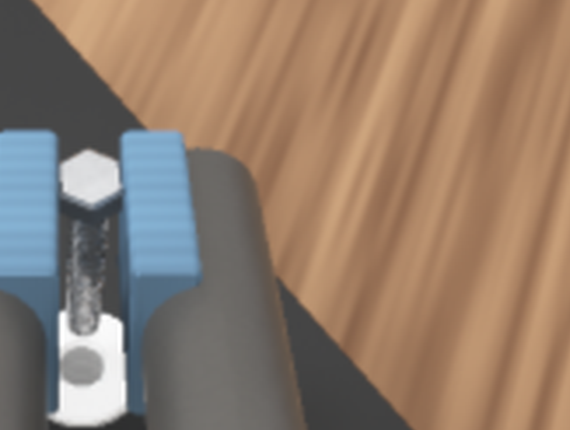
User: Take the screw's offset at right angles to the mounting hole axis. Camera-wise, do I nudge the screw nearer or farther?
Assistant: nearer
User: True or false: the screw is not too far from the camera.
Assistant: False
